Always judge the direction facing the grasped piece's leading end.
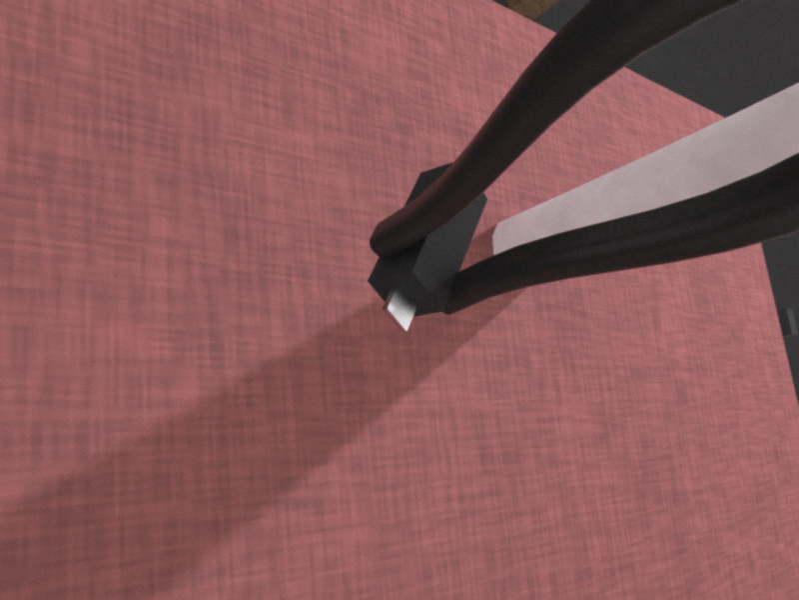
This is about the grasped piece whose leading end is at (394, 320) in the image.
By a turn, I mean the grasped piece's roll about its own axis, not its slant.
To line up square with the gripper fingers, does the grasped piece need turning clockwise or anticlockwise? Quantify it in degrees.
anticlockwise, 13.9°
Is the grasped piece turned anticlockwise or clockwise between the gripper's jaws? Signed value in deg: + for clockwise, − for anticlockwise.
13.9
